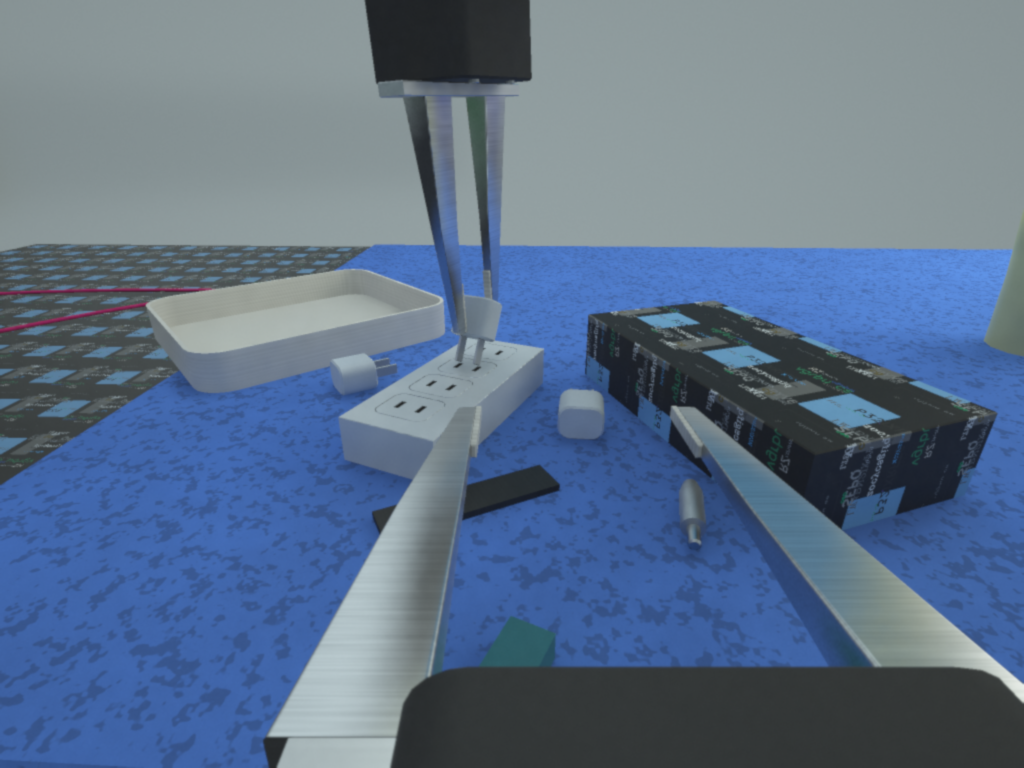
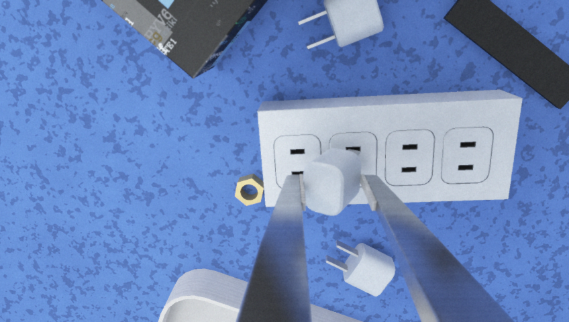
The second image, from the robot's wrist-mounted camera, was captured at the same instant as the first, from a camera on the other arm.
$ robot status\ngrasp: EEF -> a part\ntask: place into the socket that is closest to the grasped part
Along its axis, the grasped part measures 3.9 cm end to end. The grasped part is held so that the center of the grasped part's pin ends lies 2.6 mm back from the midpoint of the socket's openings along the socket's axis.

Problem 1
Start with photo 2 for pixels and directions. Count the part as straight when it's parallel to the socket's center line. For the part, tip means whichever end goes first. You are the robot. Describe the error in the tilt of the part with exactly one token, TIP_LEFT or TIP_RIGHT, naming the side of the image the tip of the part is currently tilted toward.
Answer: TIP_RIGHT
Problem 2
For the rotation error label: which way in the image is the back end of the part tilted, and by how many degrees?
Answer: Left, 26°
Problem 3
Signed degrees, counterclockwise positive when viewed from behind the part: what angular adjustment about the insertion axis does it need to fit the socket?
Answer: +4
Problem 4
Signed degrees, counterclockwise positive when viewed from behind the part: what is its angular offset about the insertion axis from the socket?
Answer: -4
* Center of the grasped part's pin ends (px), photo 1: [467, 363]
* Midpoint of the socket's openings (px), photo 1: [467, 367]
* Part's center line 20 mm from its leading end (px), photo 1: [474, 330]
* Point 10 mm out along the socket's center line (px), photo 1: [466, 351]
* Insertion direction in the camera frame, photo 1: [0.00, 0.91, 0.41]
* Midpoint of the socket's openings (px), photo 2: [353, 160]
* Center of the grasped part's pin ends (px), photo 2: [353, 162]
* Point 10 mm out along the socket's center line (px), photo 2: [355, 167]
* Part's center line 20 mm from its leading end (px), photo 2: [338, 175]
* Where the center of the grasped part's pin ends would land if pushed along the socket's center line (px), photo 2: [353, 160]
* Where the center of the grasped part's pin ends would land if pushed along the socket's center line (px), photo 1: [467, 367]
